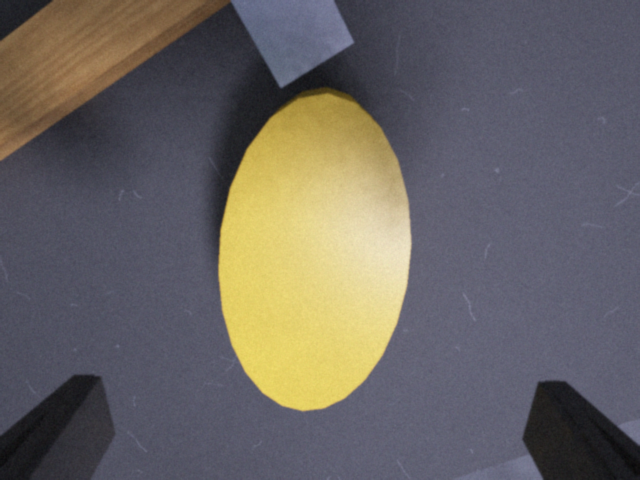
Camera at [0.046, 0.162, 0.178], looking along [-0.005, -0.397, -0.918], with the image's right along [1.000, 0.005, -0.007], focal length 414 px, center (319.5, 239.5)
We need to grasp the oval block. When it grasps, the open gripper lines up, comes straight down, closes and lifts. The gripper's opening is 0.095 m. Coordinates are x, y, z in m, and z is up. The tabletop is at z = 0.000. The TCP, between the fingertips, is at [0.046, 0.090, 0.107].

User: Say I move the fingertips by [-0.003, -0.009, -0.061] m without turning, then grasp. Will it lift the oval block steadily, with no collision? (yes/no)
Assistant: no
